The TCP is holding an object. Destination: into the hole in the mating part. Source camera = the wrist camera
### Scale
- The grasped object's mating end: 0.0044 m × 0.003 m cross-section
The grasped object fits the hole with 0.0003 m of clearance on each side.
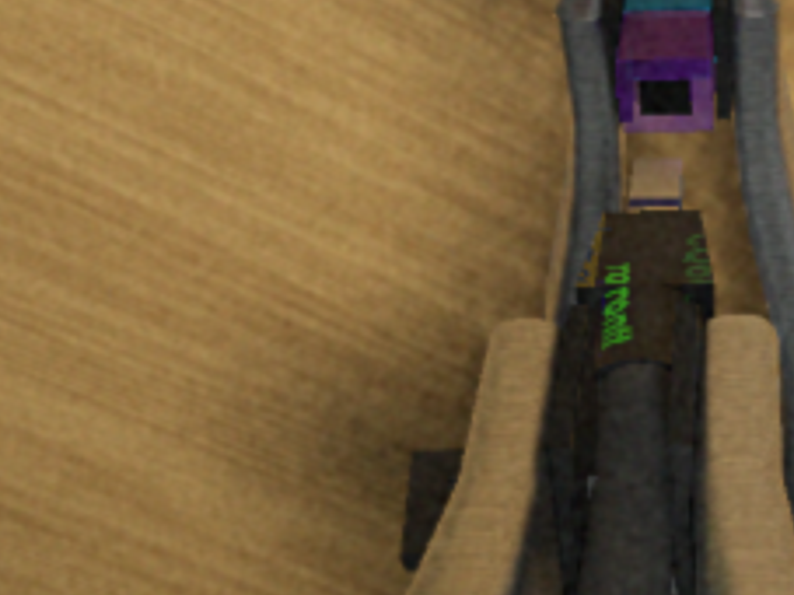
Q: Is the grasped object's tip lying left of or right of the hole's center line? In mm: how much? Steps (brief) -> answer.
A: Leading end at (658, 173), hole at (665, 97)
Gap along the axis ≈ 15.9 mm
Pushed straight in, it lands at (665, 97)
Its miss has a component of 0.0 px right
Scale that way ≈ 9.99 px/mm
Offset = 0.0 / 9.99 = 0.0 mm
Answer: 0.0 mm
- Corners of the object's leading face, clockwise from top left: (633, 159), (682, 158), (683, 187), (636, 188)
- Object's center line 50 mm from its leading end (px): (630, 525)
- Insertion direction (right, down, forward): [0.01, -0.62, 0.79]
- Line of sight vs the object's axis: 28 degrees
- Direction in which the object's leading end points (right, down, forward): [0.01, -0.62, 0.79]
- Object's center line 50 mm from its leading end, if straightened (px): (630, 525)
